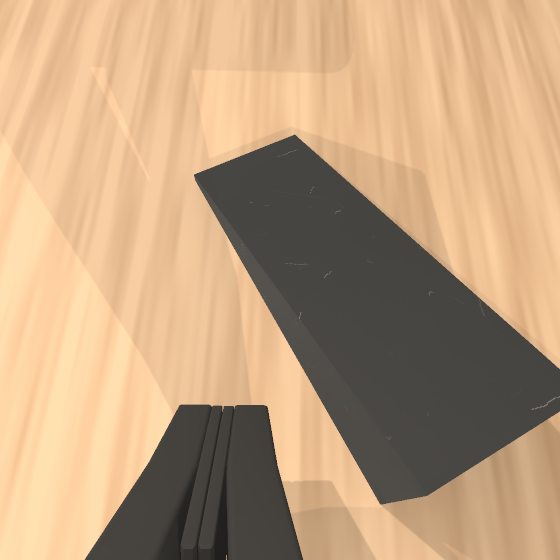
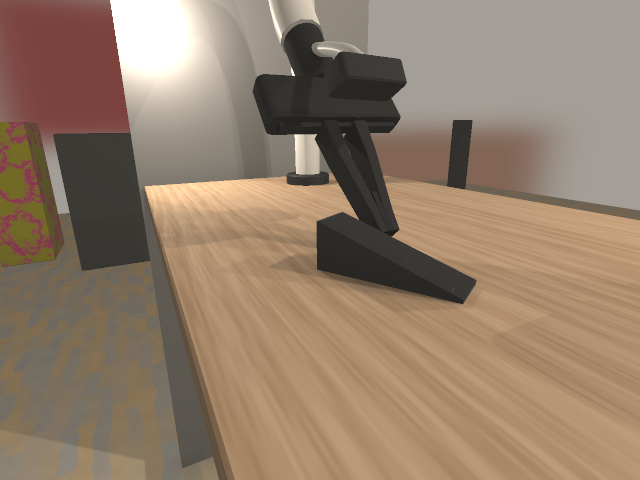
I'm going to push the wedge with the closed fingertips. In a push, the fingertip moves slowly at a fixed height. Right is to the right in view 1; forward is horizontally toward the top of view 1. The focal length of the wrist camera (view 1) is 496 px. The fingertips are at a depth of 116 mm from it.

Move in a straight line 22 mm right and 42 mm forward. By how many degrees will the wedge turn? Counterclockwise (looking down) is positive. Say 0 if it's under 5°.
-22

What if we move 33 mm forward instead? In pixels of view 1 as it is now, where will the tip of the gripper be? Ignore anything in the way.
(230, 314)

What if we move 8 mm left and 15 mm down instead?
(196, 454)

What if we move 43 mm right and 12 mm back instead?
(411, 501)

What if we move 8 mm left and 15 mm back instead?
(181, 518)

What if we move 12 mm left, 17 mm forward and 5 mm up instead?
(174, 367)
